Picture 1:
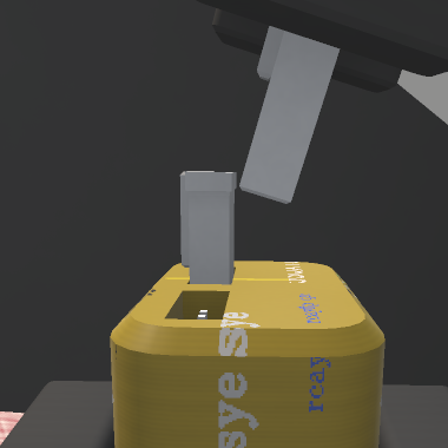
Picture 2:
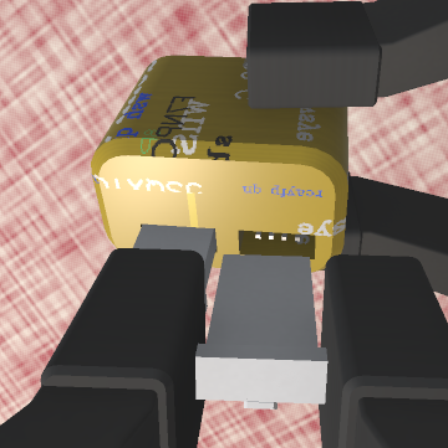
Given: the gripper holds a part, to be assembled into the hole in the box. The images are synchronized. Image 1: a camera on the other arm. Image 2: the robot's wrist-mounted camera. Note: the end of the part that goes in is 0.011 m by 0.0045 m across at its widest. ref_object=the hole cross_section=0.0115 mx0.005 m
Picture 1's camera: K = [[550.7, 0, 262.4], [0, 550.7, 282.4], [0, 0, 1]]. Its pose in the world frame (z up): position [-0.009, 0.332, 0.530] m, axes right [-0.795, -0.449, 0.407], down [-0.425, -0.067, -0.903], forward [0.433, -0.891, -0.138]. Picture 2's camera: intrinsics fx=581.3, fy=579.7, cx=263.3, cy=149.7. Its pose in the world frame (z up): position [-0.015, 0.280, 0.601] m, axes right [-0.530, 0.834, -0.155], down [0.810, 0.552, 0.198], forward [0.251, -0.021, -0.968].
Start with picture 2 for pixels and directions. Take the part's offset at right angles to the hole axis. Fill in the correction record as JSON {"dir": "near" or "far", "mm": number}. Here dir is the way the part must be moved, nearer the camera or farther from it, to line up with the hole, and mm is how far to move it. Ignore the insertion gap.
{"dir": "far", "mm": 6}

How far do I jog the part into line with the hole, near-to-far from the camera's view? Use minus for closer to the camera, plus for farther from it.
+6 mm

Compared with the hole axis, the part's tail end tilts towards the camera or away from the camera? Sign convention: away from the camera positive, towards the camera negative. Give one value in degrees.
-17

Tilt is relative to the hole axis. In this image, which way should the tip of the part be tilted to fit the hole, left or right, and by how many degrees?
Right, 3 degrees

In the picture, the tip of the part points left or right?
left

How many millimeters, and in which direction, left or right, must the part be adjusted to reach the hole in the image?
1 mm, right

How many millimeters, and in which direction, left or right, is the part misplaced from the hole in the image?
1 mm, left
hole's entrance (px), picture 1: (200, 303)
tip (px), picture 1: (265, 189)
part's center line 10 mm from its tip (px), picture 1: (298, 80)
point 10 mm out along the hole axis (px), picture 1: (199, 198)
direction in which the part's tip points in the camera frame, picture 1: [-0.29, 0.92, 0.27]
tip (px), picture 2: (266, 269)
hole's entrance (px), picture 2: (276, 244)
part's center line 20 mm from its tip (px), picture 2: (261, 376)
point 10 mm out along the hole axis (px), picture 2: (269, 296)
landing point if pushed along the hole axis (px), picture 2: (274, 214)
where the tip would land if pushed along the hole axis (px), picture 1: (263, 303)
